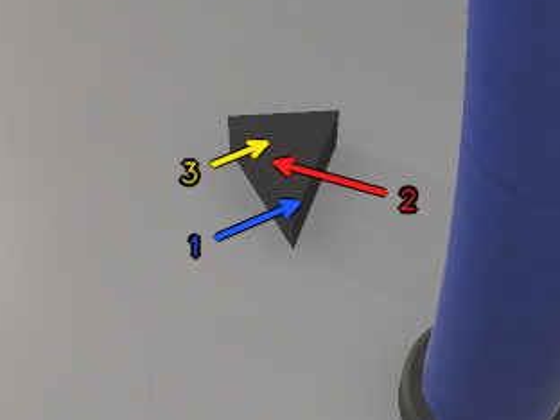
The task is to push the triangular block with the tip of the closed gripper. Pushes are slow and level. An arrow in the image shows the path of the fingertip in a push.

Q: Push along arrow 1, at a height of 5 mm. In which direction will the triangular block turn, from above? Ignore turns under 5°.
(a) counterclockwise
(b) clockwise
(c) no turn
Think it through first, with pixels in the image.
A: The push goes from (217, 237) to (297, 203).
In the image, it goes mostly right.
The center of mass is at (286, 163). Projected to the push's height, it's at (286, 174).
The push's line passes below the center of mass.
Pushing right, below the center of mass, turns it counterclockwise.
Answer: a
